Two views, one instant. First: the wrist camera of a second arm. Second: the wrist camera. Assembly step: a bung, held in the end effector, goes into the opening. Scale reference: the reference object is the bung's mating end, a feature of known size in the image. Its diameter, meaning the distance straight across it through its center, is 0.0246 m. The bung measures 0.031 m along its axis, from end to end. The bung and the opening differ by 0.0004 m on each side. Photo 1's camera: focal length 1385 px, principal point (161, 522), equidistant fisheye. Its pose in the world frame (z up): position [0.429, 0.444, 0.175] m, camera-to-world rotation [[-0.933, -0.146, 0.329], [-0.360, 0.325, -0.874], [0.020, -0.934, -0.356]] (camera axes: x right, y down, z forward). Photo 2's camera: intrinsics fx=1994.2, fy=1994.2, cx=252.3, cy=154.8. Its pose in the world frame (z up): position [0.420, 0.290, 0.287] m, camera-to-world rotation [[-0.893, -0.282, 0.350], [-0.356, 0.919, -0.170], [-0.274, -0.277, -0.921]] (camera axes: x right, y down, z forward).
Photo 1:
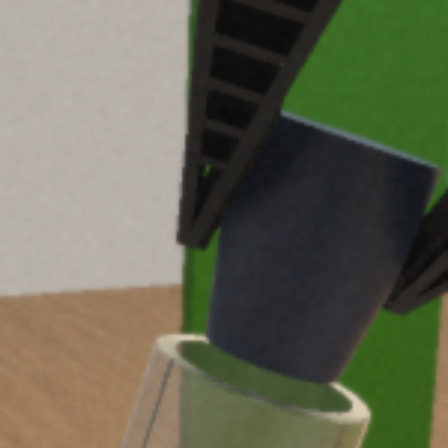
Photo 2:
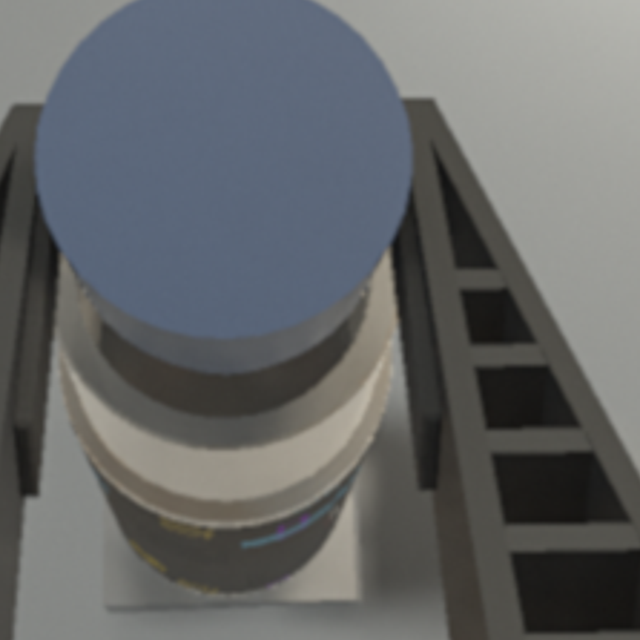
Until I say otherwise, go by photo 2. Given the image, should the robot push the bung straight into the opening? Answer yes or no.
Yes. It's lined up and straight, so slide it straight in.
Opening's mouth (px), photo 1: (264, 375)
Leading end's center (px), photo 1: (271, 356)
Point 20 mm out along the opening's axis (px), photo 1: (313, 235)
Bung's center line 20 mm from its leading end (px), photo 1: (320, 216)
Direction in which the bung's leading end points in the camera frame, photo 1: [-0.30, 0.89, 0.33]
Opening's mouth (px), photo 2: (224, 270)
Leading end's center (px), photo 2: (225, 263)
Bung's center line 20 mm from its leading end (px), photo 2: (224, 197)
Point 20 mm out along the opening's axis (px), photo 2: (223, 207)
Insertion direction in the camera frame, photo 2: [-0.01, 0.29, 0.96]
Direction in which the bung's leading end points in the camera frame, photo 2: [-0.01, 0.29, 0.96]
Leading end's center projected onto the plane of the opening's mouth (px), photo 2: (225, 270)
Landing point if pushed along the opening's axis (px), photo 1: (265, 375)
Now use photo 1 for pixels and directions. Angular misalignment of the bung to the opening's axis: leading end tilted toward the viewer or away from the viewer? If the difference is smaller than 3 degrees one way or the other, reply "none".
none
